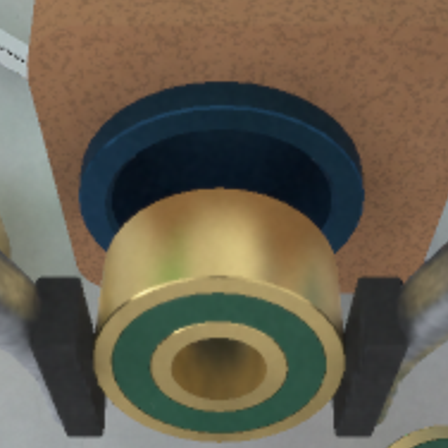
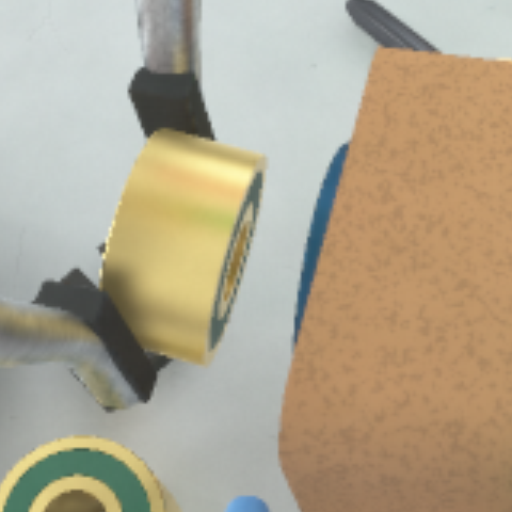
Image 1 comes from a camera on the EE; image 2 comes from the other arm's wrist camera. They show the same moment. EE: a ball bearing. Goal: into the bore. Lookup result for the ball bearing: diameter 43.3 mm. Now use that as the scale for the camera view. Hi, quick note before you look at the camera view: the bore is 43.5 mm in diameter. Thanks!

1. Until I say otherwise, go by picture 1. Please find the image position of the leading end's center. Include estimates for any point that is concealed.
(220, 284)
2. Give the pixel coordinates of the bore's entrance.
(221, 213)
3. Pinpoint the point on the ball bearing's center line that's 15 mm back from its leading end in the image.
(219, 345)
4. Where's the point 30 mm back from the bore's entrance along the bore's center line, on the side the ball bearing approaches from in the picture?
(221, 346)
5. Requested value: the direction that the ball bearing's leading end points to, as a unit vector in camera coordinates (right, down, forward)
[0.01, -0.81, 0.59]
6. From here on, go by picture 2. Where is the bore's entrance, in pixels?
(330, 284)
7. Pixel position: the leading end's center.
(236, 261)
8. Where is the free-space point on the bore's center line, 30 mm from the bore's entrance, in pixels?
(186, 262)
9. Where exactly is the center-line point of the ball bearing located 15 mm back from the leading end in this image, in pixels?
(164, 240)
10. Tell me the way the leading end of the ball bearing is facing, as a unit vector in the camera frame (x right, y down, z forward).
[0.96, 0.26, -0.03]
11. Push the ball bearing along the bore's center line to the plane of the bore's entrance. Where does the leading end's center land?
(329, 275)
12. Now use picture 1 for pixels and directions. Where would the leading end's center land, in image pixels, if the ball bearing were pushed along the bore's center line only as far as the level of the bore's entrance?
(220, 202)
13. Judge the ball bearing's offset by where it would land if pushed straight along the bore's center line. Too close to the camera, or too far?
Too close.
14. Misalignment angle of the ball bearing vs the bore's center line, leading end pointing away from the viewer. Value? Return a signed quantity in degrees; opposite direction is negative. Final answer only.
12
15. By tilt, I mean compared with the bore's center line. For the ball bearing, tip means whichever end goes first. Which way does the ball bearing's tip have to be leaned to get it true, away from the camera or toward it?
Toward
